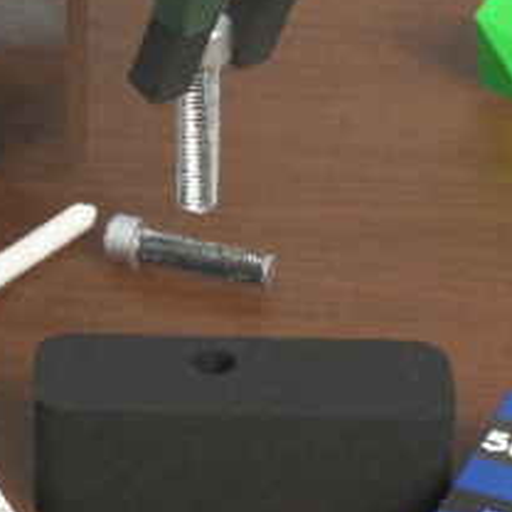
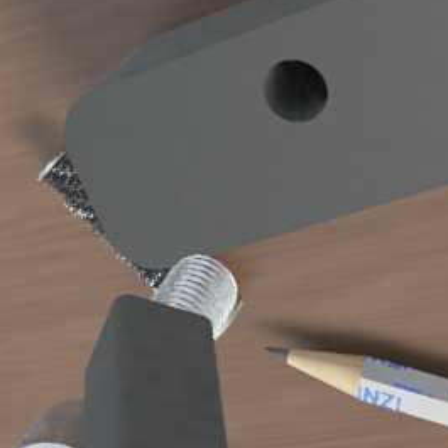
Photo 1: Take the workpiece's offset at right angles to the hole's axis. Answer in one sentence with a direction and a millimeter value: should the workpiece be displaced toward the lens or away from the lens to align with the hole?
It should be displaced 7.6 mm away from the lens.

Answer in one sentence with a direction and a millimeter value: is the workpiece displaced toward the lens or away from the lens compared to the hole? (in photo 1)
It is displaced 7.6 mm toward the lens.

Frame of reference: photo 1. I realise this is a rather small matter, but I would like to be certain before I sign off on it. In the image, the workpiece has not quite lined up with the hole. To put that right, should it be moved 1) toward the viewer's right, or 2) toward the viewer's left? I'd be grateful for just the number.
1

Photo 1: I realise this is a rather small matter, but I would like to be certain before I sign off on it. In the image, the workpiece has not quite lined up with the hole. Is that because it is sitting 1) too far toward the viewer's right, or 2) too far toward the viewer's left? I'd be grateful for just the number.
2

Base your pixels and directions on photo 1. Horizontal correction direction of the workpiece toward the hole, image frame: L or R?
R
